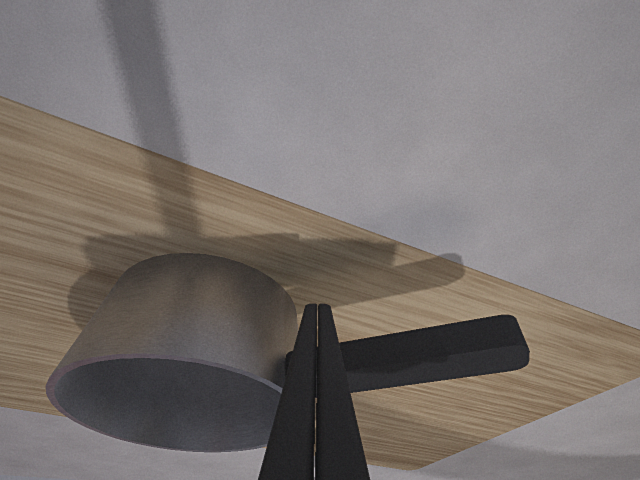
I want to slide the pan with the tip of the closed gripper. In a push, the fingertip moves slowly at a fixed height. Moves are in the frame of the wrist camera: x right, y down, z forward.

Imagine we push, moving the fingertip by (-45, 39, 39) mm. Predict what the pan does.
It slides along with almost no turn.

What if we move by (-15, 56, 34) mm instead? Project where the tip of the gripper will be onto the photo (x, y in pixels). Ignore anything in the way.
(287, 414)

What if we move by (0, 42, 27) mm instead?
(318, 390)

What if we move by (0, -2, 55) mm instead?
(318, 283)
